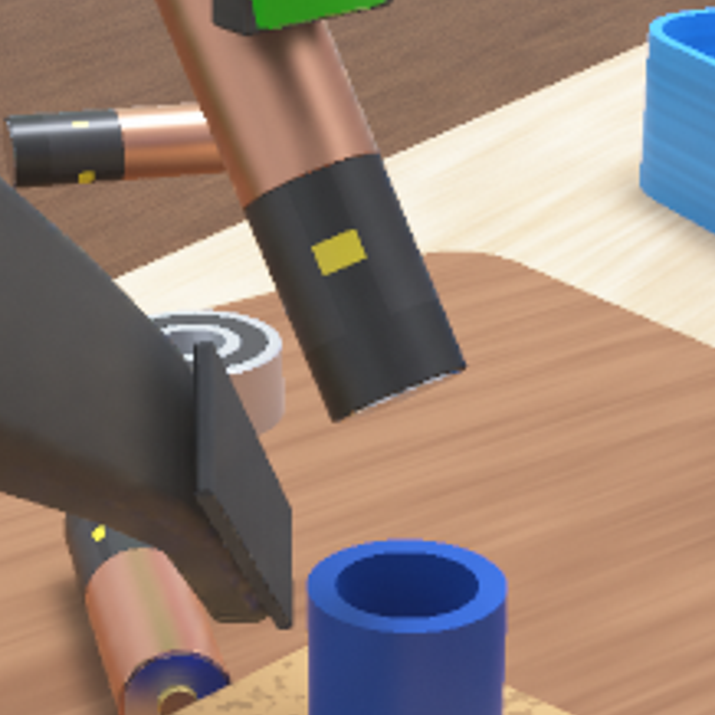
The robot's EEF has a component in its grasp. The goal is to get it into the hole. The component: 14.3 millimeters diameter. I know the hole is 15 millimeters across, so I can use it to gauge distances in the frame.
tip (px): [401, 397]
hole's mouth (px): [407, 584]
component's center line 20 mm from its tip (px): [320, 203]
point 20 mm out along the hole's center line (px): [408, 406]
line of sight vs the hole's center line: 62°
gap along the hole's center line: 23.0 mm
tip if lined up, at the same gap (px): [409, 378]
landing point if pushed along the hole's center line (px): [399, 606]

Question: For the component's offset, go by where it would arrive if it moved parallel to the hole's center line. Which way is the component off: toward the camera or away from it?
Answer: Toward the camera, 4.9 mm.

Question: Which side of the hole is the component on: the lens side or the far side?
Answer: the lens side

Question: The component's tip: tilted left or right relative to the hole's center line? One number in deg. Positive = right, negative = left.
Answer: 23

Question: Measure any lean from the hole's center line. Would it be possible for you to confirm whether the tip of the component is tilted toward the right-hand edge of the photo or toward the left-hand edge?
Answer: It is tilted toward the right-hand edge.

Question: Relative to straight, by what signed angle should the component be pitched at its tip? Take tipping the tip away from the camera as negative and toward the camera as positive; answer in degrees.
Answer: -26°

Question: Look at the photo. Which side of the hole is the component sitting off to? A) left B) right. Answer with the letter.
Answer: A
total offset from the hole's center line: 5.0 mm
